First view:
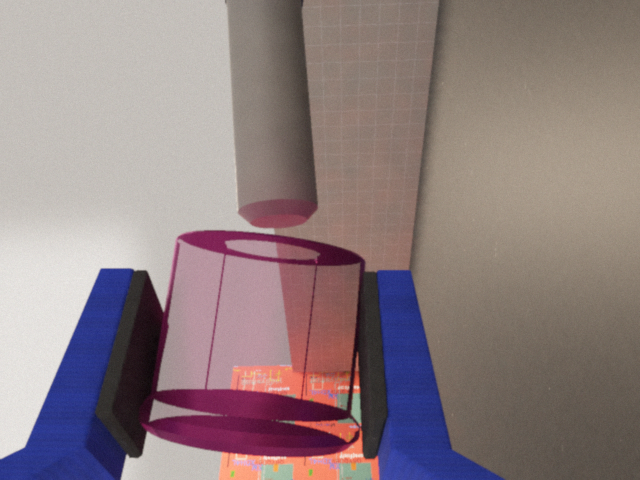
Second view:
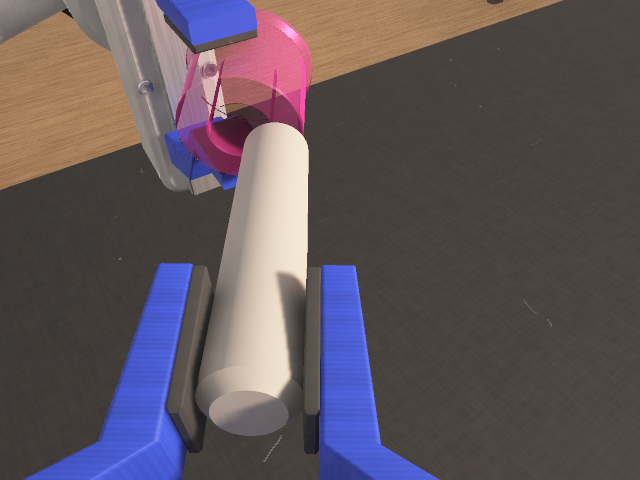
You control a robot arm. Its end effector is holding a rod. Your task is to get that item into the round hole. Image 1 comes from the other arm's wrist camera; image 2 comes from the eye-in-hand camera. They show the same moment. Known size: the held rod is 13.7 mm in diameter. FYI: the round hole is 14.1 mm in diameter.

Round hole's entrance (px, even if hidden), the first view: [272, 250]
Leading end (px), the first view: [278, 221]
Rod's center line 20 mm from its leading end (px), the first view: [271, 111]
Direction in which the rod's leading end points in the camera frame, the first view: [0.08, 0.98, -0.20]
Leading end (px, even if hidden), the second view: [276, 147]
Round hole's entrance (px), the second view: [239, 131]
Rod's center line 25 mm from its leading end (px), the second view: [269, 217]
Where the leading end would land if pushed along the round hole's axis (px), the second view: [278, 128]
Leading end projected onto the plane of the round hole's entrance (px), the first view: [274, 258]
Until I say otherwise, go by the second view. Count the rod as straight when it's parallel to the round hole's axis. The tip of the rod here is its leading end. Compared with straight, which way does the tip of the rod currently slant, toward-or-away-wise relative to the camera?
Away from the camera
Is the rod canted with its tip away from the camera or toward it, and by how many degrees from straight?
Tip away from the camera, 11°
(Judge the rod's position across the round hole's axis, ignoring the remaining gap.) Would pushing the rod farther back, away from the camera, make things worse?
No
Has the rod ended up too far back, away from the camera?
No
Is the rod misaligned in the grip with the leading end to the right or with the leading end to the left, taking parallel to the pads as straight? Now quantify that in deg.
1° left
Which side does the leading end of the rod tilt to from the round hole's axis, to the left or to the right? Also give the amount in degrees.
1° right
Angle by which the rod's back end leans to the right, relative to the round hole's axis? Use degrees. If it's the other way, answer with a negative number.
-1
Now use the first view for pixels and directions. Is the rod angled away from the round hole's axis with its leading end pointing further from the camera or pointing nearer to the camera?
Nearer
